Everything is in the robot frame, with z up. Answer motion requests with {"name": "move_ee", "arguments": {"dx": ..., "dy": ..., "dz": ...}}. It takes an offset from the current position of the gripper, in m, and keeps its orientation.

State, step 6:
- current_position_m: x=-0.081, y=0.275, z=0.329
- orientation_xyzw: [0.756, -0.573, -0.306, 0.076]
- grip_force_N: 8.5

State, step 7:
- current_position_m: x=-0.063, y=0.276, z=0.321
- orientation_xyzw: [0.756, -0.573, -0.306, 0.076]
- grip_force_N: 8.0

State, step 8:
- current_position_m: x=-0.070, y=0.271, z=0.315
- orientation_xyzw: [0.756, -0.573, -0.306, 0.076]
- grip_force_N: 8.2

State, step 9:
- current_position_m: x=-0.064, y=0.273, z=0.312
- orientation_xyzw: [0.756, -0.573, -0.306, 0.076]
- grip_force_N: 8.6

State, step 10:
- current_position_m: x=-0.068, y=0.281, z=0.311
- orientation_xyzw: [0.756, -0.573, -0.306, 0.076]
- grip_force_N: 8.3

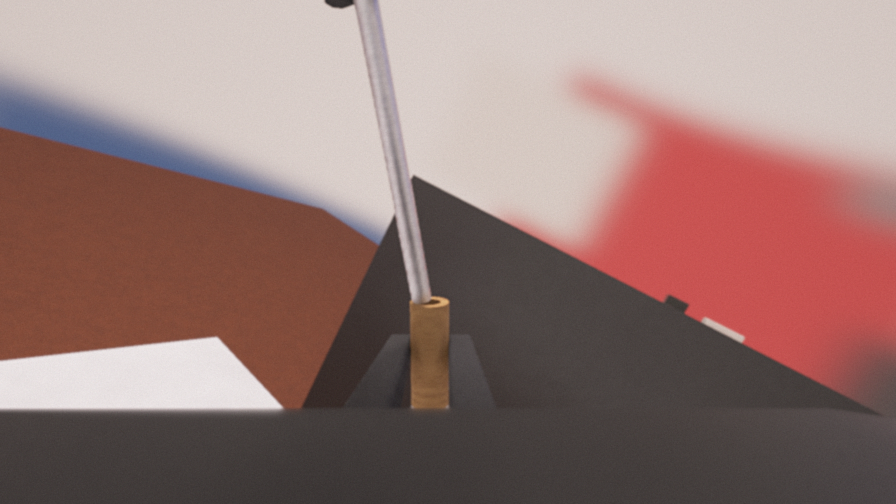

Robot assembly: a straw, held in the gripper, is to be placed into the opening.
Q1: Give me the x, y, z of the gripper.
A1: x=-0.068, y=0.281, z=0.311
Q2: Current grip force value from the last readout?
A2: 8.3 N
